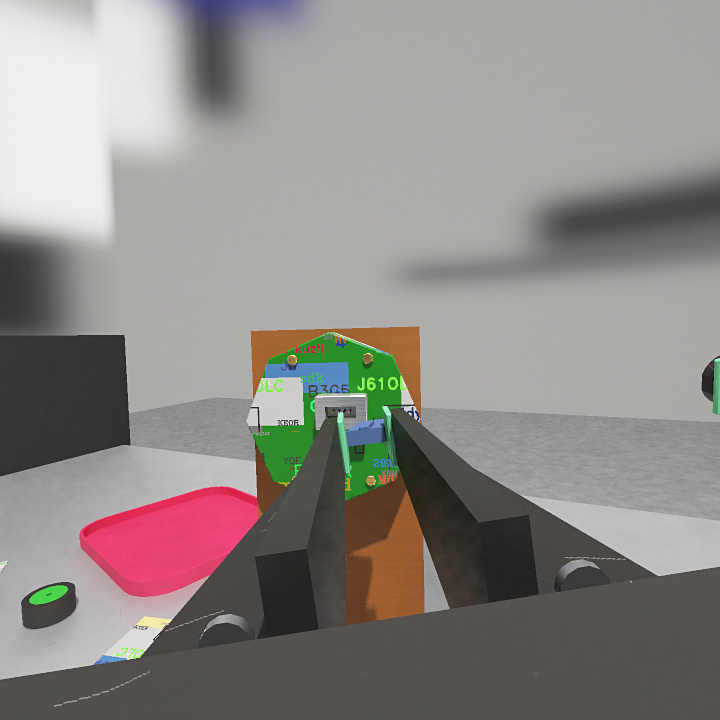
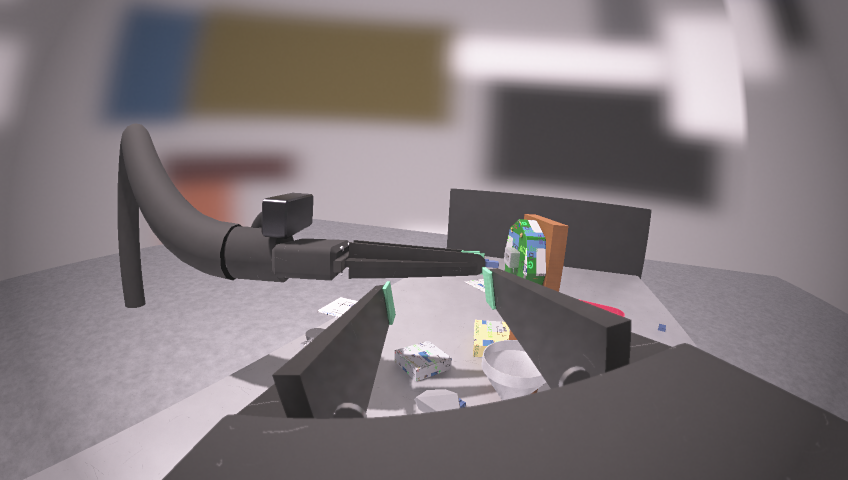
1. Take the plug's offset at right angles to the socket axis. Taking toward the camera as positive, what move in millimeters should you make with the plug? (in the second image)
-14 mm
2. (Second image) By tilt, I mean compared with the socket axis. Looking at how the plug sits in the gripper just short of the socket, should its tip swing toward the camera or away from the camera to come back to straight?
Its tip should swing 8° away from the camera.
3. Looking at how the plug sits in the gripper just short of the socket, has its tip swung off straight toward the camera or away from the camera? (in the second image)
Its tip has swung 8° toward the camera.
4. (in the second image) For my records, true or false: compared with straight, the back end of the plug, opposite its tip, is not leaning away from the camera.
False
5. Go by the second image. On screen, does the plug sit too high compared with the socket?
No
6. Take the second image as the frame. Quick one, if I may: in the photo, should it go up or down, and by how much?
Up, 7 mm
